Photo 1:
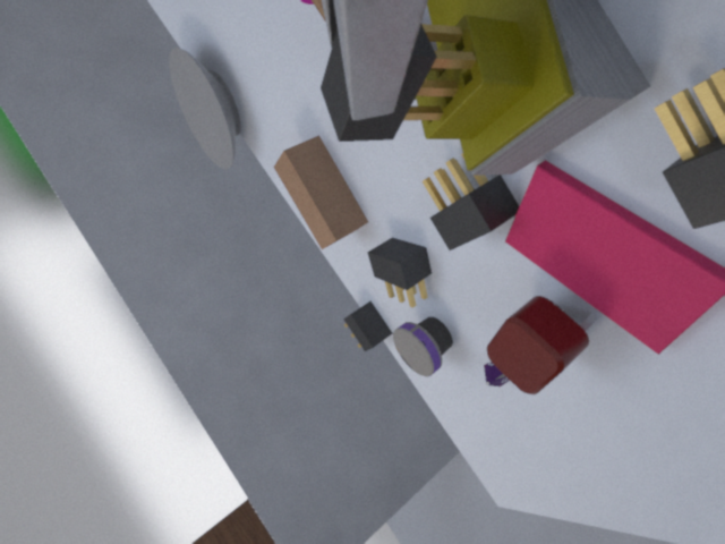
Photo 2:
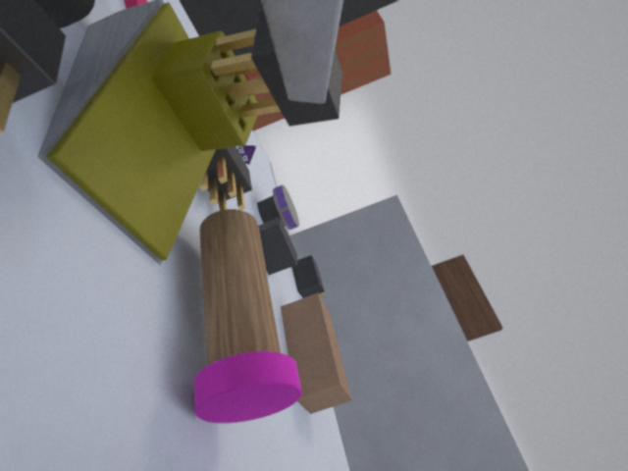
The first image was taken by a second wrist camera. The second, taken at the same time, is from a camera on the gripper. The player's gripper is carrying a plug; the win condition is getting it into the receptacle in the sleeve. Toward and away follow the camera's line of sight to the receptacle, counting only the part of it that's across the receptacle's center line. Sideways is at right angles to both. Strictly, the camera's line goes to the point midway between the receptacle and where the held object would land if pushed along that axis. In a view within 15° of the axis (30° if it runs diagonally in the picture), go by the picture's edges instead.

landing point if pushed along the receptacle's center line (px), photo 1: [450, 76]
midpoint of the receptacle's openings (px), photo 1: [443, 82]
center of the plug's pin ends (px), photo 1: [448, 75]

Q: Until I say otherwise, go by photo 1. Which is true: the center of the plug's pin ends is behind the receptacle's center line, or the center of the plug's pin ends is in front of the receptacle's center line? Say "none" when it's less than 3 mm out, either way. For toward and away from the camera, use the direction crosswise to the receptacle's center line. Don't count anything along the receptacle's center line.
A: in front
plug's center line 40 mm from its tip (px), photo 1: [346, 73]

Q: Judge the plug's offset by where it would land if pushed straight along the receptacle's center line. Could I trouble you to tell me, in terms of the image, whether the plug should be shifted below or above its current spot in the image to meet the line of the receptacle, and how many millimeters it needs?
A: Below, 2.2 mm

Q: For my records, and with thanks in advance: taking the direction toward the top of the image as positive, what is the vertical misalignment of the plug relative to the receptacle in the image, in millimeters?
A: +2.2 mm
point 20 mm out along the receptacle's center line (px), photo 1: [396, 78]
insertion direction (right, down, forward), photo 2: [-0.94, 0.03, 0.35]
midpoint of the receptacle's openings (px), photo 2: [234, 90]
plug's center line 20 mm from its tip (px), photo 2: [276, 71]
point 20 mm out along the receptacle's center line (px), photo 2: [277, 82]

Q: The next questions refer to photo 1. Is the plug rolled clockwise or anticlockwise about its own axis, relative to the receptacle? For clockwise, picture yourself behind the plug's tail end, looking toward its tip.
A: anticlockwise

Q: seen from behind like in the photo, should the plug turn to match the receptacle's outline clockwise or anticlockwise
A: clockwise
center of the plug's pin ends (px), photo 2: [231, 80]
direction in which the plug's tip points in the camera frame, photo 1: [0.91, -0.15, 0.39]
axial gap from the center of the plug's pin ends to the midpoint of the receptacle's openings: 0.8 mm
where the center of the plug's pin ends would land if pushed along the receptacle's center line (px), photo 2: [229, 80]
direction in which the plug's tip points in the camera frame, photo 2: [-0.95, 0.05, 0.31]

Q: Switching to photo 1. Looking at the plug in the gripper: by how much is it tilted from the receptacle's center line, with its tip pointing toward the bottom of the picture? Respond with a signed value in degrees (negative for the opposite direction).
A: -3

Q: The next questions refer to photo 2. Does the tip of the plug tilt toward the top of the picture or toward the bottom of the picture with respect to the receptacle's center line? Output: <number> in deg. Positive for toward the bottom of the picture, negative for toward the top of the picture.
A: 0

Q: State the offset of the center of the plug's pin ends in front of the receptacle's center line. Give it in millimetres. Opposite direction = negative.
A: +1.7

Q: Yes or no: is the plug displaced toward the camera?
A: Yes
